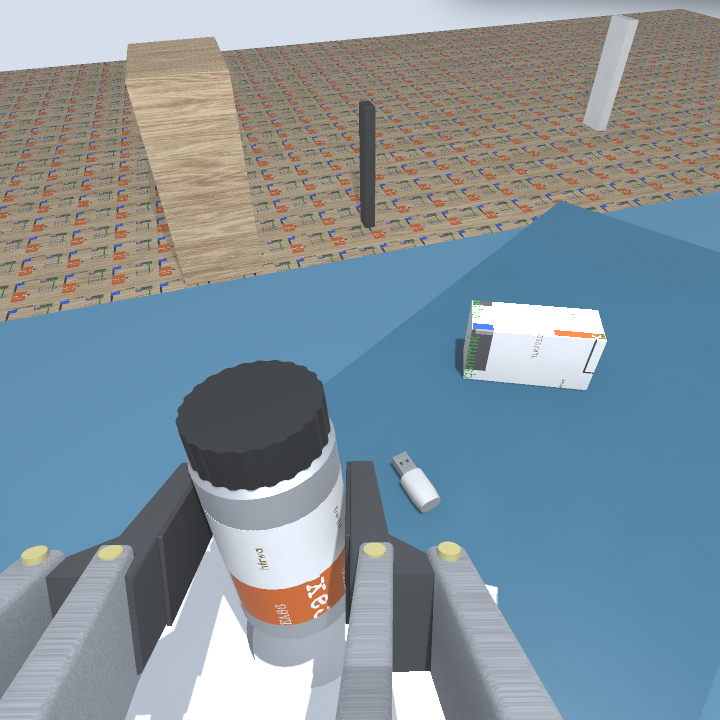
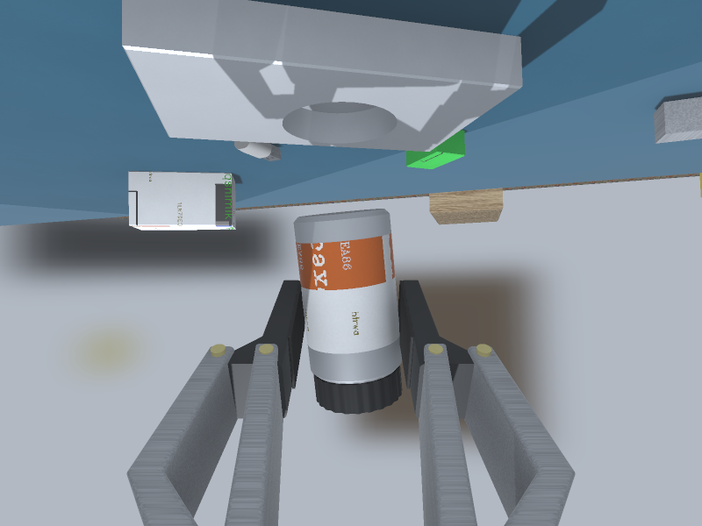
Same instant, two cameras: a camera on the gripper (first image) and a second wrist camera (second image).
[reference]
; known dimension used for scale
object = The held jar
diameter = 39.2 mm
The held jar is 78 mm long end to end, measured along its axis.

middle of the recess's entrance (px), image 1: [308, 618]
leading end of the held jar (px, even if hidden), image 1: [299, 583]
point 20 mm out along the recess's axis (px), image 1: [303, 597]
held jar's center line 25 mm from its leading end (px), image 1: [286, 535]
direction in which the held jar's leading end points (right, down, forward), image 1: [0.09, 0.83, 0.55]
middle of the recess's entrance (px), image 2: [339, 125]
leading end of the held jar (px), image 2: [341, 212]
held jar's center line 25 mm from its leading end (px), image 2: [347, 273]
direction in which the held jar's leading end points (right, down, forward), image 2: [-0.10, -0.99, -0.14]
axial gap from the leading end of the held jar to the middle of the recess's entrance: 36.8 mm
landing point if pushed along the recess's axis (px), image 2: [339, 123]
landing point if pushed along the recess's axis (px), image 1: [308, 624]

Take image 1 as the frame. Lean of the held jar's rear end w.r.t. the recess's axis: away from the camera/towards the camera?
away

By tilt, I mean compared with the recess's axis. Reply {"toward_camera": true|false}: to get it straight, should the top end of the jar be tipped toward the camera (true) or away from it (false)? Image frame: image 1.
{"toward_camera": true}

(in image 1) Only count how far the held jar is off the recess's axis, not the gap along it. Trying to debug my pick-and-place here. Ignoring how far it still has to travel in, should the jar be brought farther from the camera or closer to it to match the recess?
Farther

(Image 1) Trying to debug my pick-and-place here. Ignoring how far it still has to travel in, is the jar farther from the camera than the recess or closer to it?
Closer

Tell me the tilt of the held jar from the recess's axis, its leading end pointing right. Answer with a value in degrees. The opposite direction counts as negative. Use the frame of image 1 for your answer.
+1
